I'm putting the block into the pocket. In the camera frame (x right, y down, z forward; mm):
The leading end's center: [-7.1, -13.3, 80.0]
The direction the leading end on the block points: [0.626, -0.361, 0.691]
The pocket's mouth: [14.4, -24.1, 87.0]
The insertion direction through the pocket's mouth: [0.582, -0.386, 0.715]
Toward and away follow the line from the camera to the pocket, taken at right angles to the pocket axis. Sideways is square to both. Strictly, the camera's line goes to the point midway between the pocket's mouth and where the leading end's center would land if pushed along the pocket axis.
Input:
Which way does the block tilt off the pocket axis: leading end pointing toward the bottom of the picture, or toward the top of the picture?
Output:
Down

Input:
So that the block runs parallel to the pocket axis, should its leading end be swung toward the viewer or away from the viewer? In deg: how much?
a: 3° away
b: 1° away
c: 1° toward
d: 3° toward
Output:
a

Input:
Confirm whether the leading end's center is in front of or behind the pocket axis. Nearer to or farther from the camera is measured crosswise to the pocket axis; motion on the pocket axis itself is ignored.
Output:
Behind
